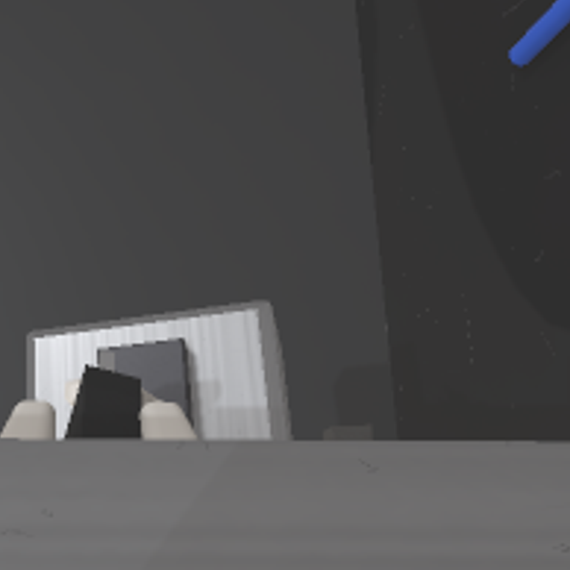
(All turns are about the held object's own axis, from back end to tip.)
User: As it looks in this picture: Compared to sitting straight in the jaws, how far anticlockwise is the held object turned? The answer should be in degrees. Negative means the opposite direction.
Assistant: -15
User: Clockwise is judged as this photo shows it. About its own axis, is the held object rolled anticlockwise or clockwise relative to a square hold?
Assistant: clockwise
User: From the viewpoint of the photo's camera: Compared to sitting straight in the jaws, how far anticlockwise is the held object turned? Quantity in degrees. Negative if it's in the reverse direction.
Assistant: -15
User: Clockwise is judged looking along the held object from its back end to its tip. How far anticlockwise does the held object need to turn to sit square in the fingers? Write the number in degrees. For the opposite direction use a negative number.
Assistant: +15
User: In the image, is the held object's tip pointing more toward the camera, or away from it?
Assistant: away
